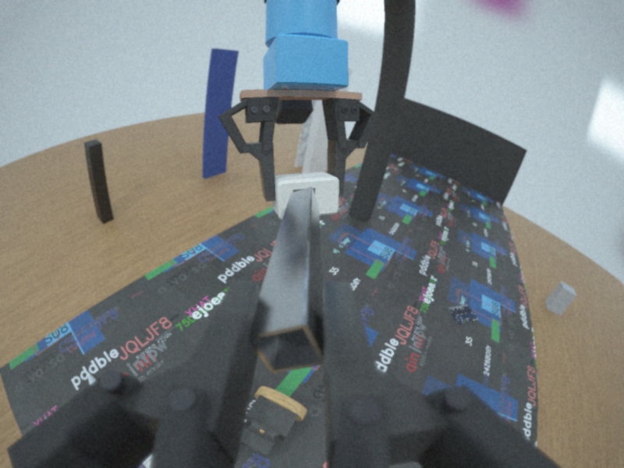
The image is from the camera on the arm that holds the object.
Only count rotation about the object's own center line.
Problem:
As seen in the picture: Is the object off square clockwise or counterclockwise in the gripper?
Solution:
counterclockwise

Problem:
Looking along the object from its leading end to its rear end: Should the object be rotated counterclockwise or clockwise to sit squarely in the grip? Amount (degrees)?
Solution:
counterclockwise, 18.9°
